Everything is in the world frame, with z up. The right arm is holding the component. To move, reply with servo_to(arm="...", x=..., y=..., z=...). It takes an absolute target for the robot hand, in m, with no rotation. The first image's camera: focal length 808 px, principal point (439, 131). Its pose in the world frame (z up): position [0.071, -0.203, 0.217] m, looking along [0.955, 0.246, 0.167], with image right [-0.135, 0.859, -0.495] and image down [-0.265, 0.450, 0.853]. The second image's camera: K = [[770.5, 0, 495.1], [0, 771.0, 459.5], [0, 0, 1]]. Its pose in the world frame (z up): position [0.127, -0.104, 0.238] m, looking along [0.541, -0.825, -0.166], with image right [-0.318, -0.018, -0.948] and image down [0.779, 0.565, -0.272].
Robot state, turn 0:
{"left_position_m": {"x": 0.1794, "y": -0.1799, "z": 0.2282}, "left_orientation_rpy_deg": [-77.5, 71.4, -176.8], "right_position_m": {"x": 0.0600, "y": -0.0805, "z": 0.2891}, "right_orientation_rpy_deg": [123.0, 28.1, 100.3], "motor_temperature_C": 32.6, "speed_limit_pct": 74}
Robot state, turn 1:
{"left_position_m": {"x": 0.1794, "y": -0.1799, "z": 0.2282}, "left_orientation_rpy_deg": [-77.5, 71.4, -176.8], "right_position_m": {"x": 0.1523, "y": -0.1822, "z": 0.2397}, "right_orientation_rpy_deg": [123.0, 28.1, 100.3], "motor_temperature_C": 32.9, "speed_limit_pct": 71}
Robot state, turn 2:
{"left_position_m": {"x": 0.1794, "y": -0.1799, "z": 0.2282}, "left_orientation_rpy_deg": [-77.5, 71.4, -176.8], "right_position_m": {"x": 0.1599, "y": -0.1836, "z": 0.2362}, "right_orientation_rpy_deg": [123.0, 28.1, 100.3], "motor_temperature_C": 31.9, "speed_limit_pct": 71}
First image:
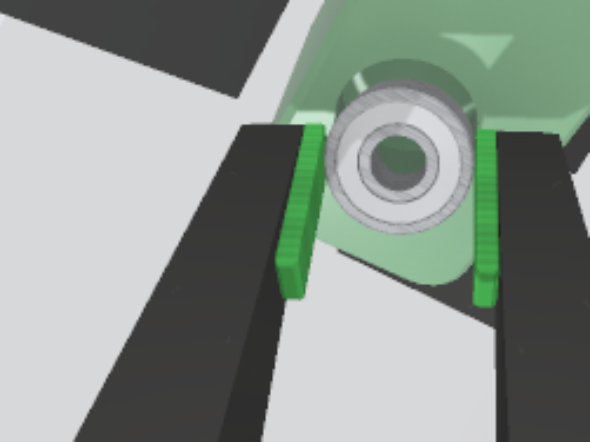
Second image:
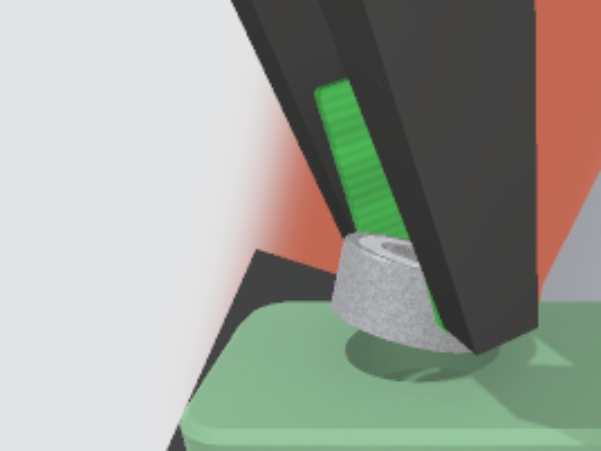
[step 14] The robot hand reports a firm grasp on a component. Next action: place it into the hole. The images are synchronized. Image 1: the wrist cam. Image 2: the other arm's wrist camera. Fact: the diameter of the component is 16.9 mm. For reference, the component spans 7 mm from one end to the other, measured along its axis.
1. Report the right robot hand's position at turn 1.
{"x": 0.1523, "y": -0.1822, "z": 0.2397}
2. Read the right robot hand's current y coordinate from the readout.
-0.1836
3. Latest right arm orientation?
[123.0, 28.1, 100.3]
